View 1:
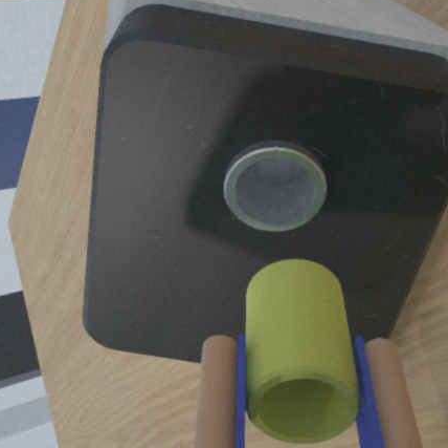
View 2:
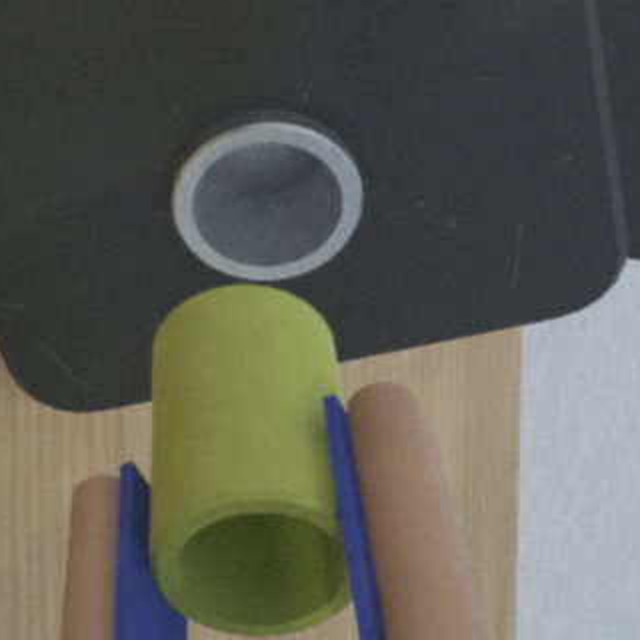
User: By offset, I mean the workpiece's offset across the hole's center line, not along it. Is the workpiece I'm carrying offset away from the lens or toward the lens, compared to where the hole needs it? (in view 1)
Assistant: It's offset away from the lens.

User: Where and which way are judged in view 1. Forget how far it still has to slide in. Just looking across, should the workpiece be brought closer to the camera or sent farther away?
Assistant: closer

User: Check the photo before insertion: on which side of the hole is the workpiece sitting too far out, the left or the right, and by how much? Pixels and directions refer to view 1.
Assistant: The right, 3.1 mm

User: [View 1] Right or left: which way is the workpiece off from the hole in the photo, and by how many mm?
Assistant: Right, 3.1 mm

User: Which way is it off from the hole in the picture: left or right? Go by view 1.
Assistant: Right
